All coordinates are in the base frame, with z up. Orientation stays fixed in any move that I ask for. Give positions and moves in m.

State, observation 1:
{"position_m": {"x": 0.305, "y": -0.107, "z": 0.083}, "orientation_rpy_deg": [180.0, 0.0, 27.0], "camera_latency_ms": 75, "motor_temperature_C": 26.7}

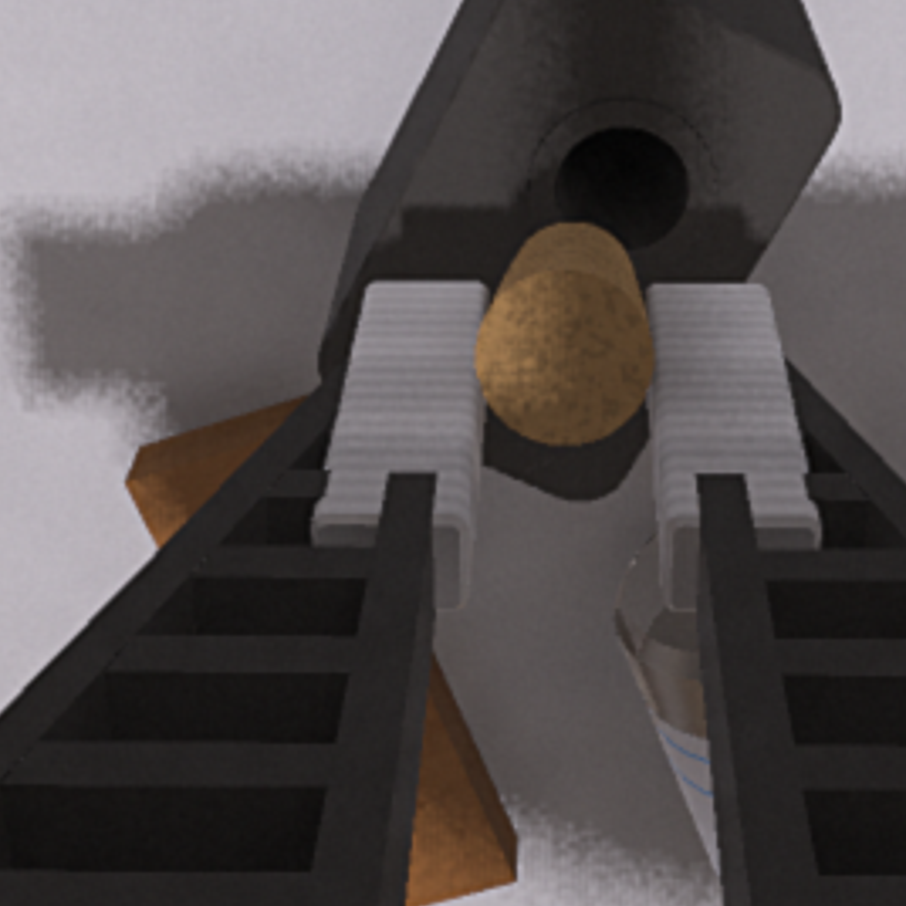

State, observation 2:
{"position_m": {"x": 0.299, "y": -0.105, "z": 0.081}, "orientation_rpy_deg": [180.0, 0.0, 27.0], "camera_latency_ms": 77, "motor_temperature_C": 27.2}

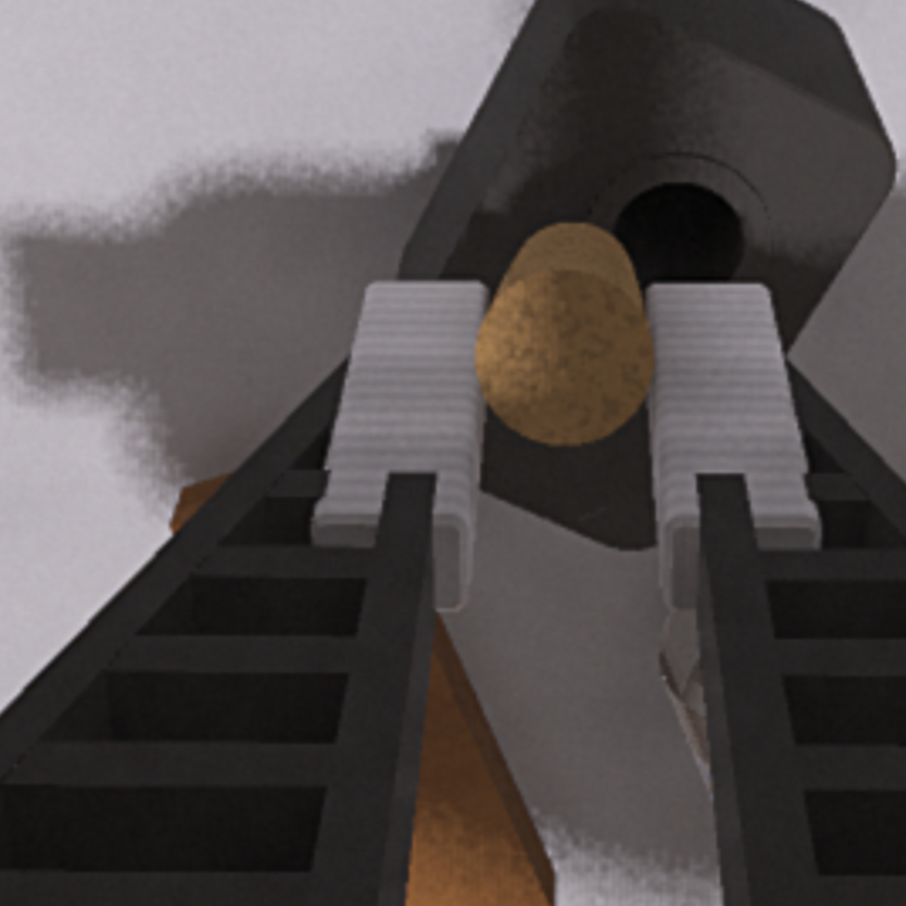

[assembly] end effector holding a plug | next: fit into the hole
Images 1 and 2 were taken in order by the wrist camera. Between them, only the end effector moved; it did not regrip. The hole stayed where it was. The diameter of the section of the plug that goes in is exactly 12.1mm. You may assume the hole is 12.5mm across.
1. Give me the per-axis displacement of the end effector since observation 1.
{"x": -0.006, "y": 0.002, "z": -0.002}

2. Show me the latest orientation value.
[180.0, 0.0, 27.0]
